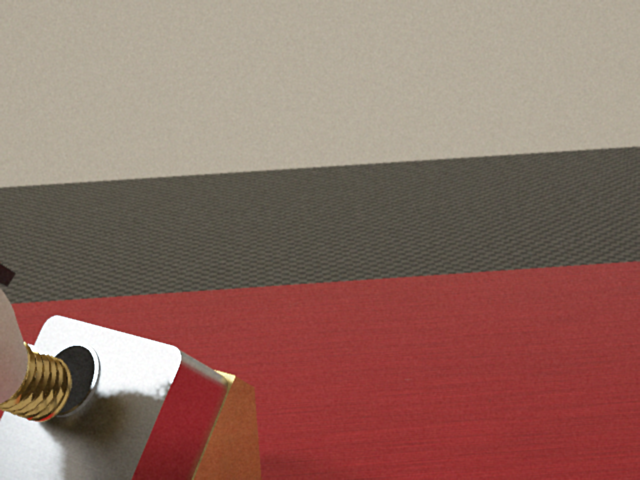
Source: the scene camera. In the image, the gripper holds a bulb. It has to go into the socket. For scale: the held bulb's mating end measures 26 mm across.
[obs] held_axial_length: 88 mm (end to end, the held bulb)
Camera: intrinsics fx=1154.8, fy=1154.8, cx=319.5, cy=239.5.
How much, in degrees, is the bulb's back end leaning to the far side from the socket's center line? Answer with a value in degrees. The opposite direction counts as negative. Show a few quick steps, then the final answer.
Leading end at [46, 390]
20 mm back along its center line: [11, 375]
If it were straight, that would be at [9, 372]
The difference has a component of 2.2 px to the near side
At about 1.78 px/mm, that's 2.2 / 1.78 = 1.2 mm
Its back end leans asin(1.2 / 20) = 3° that way, so its leading end points to the far side
Final answer: -3
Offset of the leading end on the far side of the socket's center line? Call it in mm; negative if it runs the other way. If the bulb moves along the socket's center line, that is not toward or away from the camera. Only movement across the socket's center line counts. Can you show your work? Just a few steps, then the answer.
Leading end at [46, 390], socket at [67, 378]
Gap along the axis ≈ 2.5 mm
Pushed straight in, it lands at [51, 392]
Its miss has a component of 7.8 px to the far side
Scale that way ≈ 1.78 px/mm
Offset = 7.8 / 1.78 = 4.4 mm
Final answer: 4.4
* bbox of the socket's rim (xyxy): [40, 344, 95, 412]
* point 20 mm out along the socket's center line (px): [31, 360]
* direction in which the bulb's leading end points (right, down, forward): [0.47, 0.38, 0.80]
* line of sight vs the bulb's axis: 45 deg
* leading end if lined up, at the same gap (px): [63, 376]
